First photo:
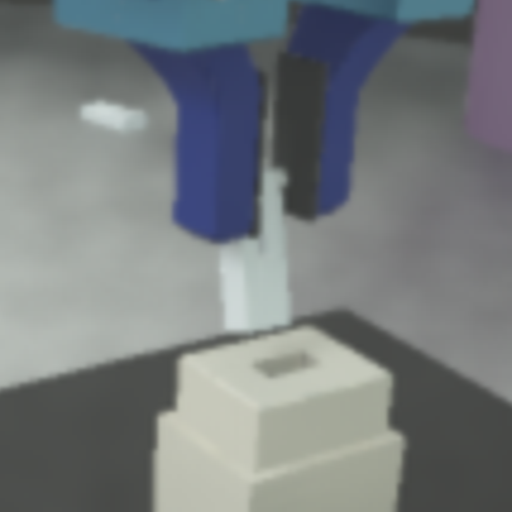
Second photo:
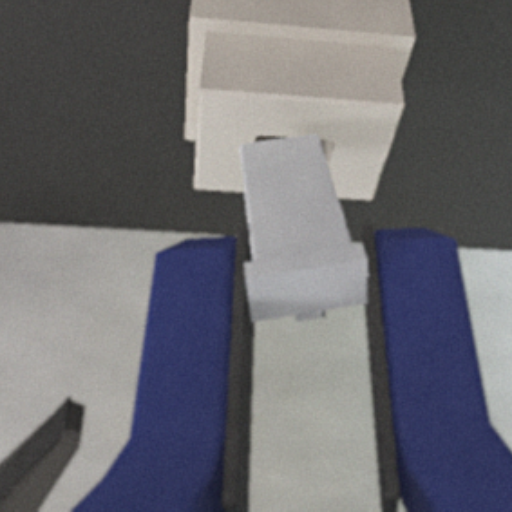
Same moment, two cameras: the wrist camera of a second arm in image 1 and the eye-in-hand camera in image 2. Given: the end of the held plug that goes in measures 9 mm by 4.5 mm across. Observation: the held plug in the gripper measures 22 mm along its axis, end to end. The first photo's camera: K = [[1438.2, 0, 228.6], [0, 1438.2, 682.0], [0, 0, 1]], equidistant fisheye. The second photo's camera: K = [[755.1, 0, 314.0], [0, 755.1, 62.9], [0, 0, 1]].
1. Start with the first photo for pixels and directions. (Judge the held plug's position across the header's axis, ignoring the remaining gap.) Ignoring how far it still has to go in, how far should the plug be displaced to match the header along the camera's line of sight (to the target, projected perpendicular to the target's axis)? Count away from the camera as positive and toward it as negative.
-2.2 mm

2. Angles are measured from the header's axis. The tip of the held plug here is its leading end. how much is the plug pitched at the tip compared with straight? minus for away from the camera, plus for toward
+19°

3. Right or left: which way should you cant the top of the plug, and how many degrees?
Right, 9 degrees

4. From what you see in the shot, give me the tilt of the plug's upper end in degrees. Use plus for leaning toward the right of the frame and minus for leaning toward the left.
-9°

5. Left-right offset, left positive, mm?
4.3 mm

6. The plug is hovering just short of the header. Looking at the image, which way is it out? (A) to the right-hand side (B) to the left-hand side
B

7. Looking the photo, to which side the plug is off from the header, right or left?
Left
